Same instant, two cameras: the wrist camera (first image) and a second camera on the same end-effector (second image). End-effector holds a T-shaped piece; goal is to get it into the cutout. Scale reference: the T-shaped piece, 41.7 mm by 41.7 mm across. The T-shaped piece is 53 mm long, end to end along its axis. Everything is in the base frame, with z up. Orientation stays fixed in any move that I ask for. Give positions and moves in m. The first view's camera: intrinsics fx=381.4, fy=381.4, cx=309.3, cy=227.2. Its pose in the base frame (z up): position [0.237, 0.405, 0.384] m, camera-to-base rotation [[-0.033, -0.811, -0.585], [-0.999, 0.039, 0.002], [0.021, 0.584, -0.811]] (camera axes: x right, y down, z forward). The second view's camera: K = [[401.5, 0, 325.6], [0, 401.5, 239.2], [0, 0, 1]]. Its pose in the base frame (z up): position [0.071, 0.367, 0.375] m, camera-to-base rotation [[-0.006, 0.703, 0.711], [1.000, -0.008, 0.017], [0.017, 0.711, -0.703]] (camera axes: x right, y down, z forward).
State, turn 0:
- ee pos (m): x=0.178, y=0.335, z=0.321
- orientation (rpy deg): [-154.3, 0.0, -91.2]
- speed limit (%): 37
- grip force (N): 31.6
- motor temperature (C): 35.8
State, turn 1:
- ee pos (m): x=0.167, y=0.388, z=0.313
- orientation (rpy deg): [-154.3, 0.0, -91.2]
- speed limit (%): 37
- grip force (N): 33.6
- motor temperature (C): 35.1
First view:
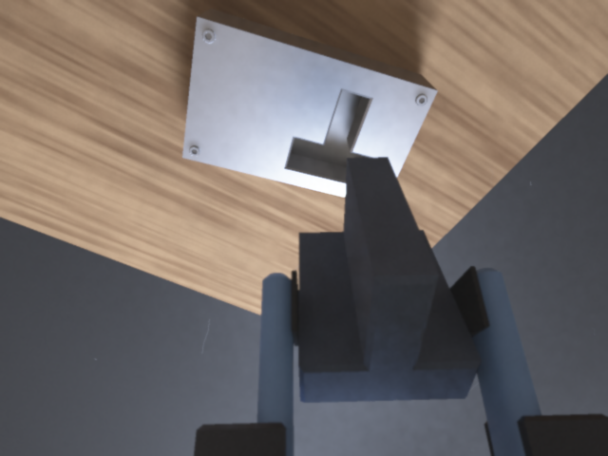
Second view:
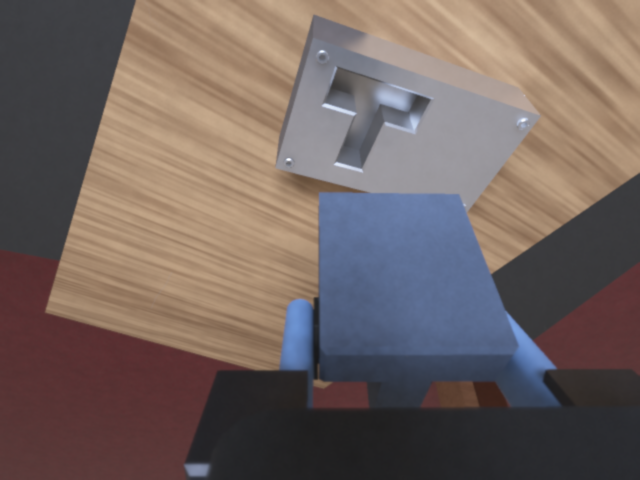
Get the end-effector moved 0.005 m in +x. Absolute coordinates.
x=0.172, y=0.388, z=0.313
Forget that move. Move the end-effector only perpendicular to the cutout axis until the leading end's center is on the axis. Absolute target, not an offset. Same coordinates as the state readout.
x=0.165, y=0.389, z=0.313
